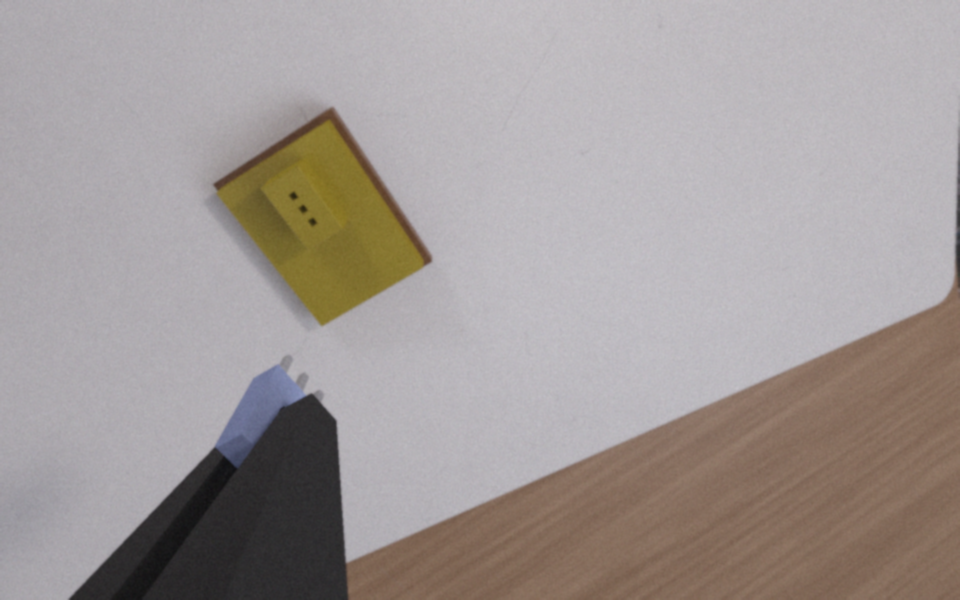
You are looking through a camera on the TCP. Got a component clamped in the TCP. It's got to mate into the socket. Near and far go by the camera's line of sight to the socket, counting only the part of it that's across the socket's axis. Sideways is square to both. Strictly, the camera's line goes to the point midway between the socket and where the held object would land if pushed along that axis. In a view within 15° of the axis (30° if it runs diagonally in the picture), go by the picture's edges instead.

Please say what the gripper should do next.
Tilt the component's rear end 3 deg to the right and 5 deg nearer to the camera, pivoting on its tip. Move the component 17.3 mm to the left and 2.9 mm nearer to the camera. Then push it straight in.
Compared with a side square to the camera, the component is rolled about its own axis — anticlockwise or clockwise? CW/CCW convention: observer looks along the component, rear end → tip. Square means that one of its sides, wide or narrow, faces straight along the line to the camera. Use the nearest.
Clockwise
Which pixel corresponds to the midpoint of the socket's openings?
[302, 209]
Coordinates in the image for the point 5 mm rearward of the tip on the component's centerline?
[297, 390]
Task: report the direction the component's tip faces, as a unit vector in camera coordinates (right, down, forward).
[0.00, -0.45, 0.89]
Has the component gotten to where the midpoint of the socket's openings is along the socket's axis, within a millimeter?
No
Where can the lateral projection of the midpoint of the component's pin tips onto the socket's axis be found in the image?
[226, 332]
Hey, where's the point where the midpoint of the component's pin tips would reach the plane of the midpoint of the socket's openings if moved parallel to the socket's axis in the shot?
[348, 240]
